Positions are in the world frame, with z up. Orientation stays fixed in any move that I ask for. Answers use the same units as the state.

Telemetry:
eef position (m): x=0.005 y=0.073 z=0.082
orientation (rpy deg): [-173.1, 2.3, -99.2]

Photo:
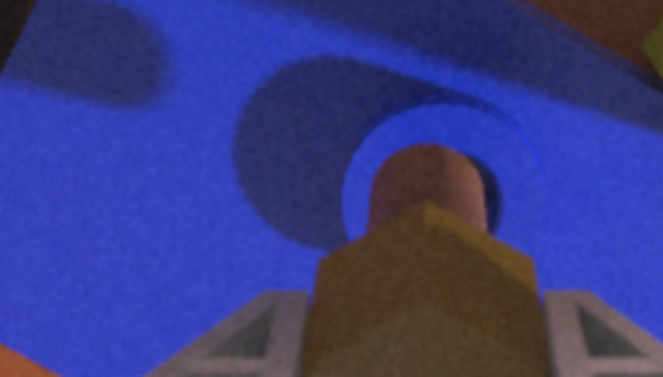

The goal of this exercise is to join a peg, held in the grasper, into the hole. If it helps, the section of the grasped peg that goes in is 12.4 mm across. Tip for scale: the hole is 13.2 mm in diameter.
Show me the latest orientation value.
[-173.1, 2.3, -99.2]
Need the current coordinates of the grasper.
x=0.005 y=0.073 z=0.082
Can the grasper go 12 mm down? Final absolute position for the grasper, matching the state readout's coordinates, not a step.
x=0.005 y=0.073 z=0.070
